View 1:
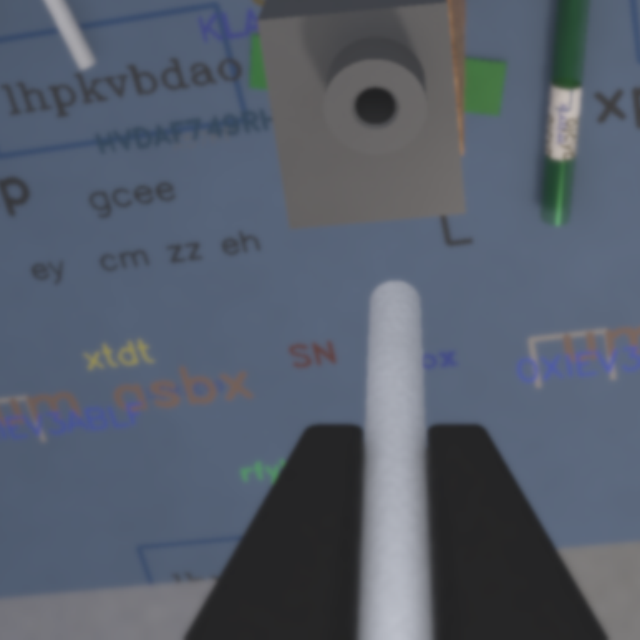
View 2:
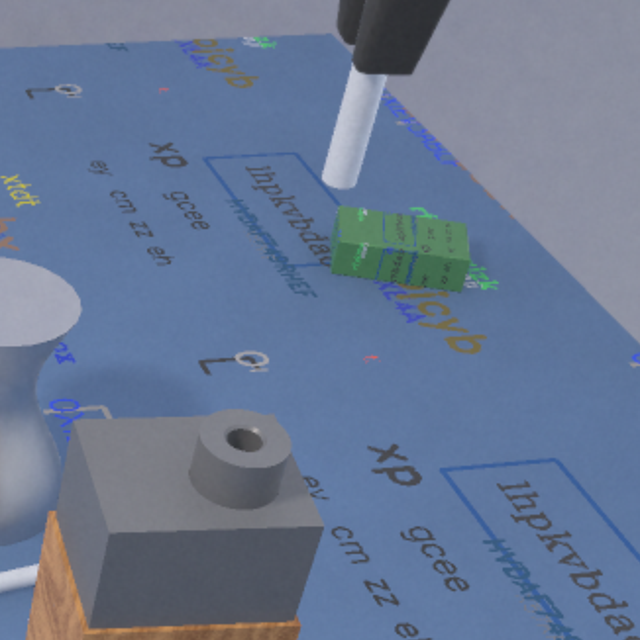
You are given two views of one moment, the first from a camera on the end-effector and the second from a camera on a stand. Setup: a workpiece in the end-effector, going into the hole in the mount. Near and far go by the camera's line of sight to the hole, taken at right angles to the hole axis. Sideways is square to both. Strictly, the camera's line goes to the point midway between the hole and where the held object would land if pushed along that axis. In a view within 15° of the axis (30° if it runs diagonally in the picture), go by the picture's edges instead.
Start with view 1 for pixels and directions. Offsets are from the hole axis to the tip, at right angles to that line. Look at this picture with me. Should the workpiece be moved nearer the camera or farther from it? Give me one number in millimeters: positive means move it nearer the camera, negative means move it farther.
-3.1 mm
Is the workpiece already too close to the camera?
Yes
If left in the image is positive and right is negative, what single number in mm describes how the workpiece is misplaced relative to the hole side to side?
-3.5 mm
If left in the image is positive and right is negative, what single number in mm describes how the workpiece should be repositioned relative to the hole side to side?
+3.5 mm
